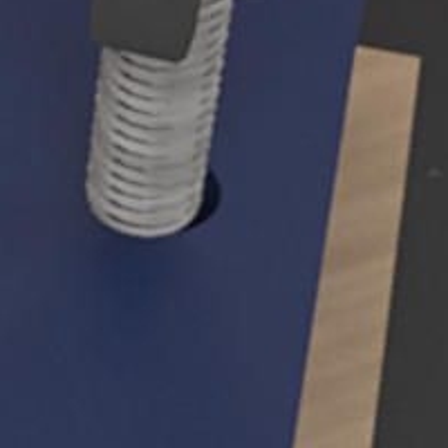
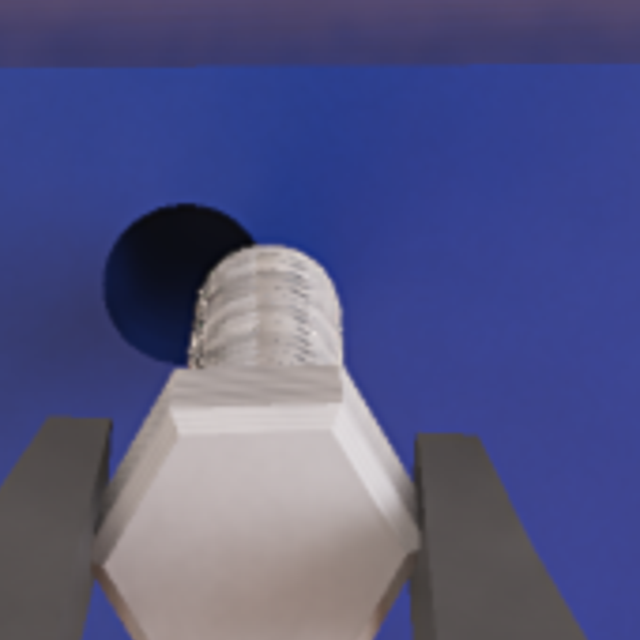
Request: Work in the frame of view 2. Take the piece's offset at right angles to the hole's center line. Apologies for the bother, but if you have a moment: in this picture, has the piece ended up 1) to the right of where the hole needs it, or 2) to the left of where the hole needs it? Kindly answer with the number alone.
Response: 1
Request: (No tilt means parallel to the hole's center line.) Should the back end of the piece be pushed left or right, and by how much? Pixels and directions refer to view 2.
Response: Left, 3°
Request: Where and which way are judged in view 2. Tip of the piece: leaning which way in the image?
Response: Left
